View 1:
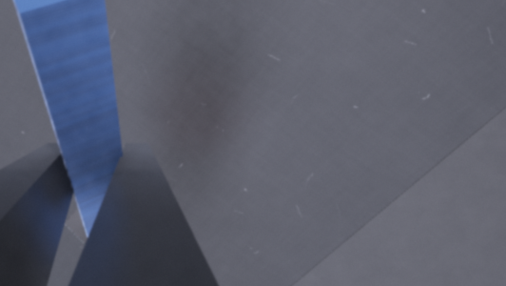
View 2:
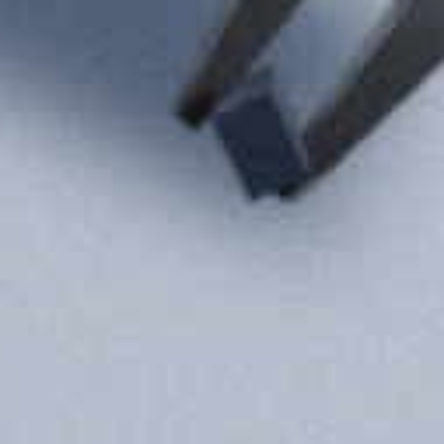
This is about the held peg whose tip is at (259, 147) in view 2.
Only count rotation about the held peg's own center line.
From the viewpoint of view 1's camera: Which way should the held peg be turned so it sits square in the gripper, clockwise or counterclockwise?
clockwise
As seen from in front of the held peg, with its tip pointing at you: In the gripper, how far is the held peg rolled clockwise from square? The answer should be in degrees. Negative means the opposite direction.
26
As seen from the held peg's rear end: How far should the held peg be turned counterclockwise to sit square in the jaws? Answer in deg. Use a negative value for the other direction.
-26
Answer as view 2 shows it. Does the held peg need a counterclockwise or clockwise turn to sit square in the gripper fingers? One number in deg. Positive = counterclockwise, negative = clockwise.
26
